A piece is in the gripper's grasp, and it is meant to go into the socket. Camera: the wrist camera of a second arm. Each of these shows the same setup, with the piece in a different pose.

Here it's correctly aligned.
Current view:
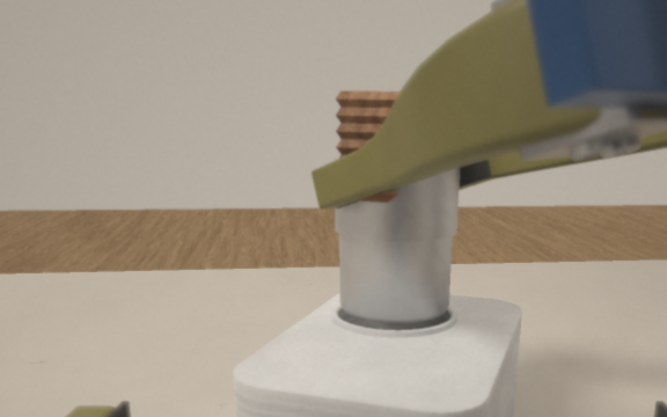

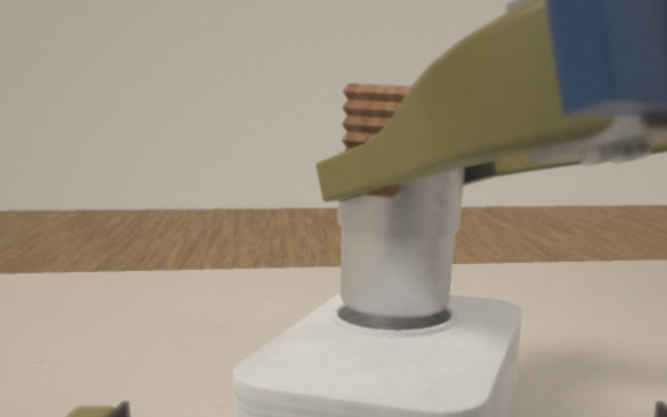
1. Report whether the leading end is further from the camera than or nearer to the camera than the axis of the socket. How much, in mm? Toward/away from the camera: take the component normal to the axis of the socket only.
further, 0.3 mm
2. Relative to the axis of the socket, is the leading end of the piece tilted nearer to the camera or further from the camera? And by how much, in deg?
further, 1.0°

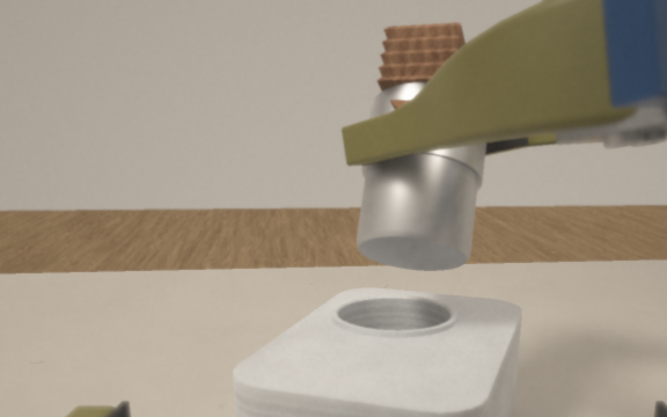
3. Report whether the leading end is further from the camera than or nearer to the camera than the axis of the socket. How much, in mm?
nearer, 4.4 mm
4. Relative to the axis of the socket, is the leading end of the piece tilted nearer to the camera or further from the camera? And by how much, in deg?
nearer, 29.3°

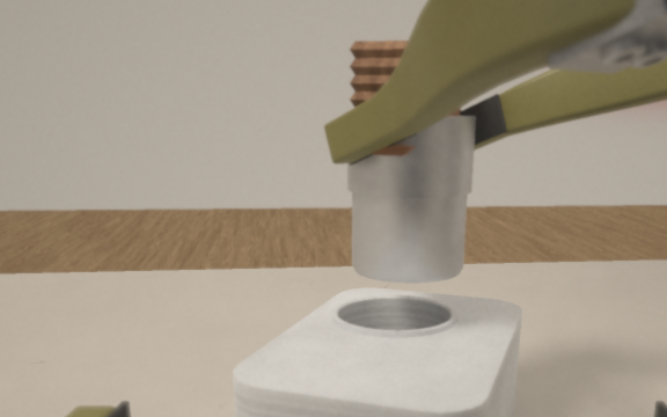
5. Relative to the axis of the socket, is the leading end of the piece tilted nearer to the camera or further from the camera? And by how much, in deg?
0.0°

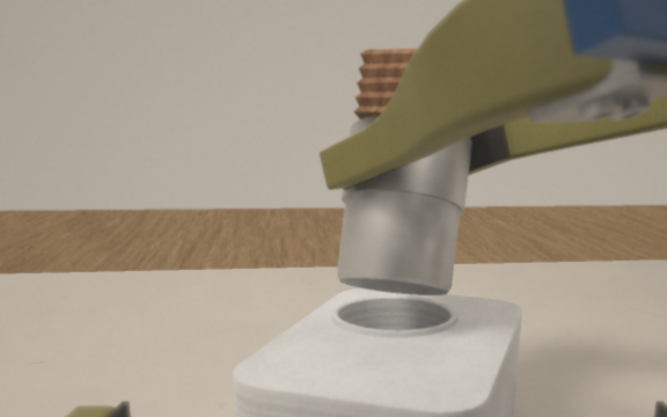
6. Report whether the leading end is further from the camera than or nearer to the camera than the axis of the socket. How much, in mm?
nearer, 7.9 mm
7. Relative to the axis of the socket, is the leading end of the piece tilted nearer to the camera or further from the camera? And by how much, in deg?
nearer, 21.6°

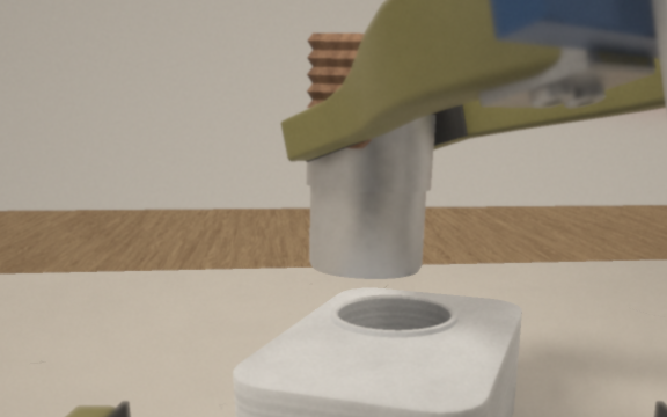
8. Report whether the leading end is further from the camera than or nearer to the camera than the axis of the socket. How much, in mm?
nearer, 1.4 mm
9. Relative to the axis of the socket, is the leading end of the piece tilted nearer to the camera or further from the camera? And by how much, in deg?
nearer, 1.7°

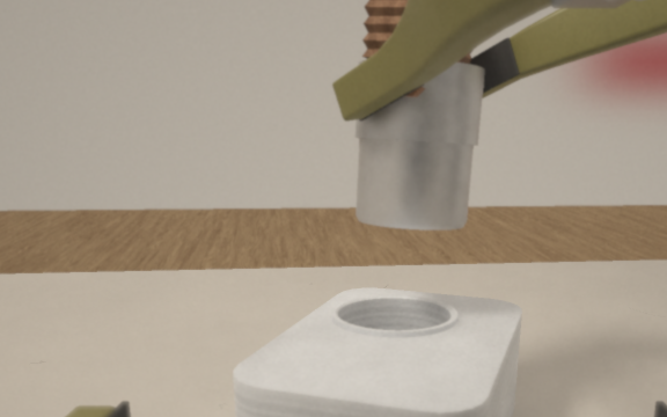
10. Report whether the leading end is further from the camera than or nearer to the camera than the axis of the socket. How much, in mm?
further, 4.2 mm
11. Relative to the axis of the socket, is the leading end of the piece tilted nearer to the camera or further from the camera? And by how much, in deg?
nearer, 3.4°

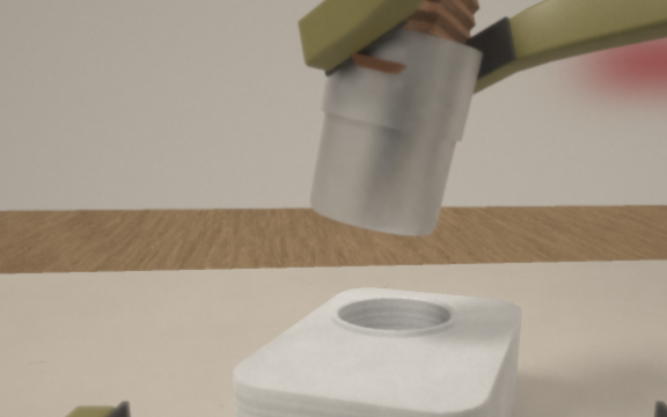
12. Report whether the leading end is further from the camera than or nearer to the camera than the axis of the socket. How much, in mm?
nearer, 19.6 mm
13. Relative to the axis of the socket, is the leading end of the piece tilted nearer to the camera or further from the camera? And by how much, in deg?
further, 0.1°
